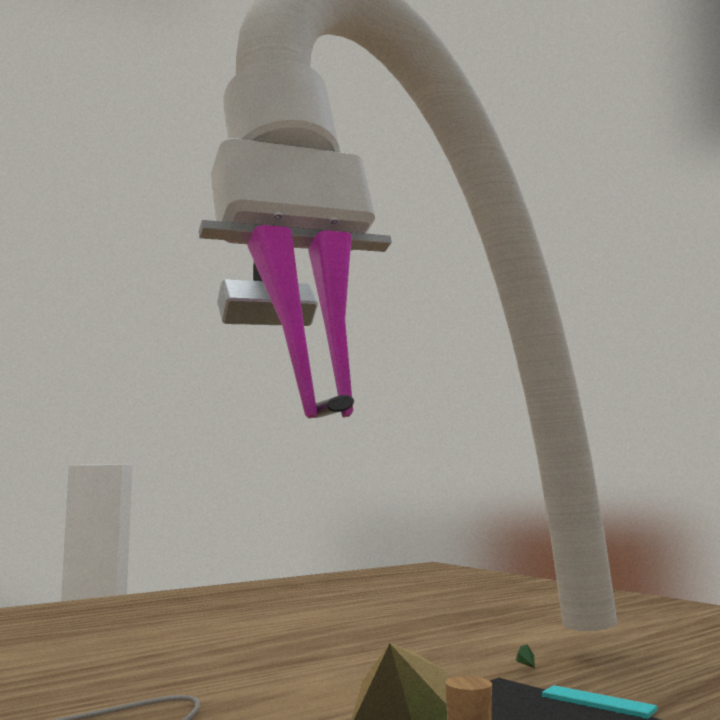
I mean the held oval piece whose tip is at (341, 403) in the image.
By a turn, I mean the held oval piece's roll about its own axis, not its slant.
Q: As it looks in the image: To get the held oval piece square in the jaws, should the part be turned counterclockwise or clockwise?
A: clockwise
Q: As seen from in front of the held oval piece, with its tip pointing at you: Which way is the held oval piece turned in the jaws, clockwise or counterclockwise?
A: counterclockwise
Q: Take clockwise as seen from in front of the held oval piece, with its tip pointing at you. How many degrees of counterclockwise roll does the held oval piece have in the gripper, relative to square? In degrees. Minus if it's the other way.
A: 12
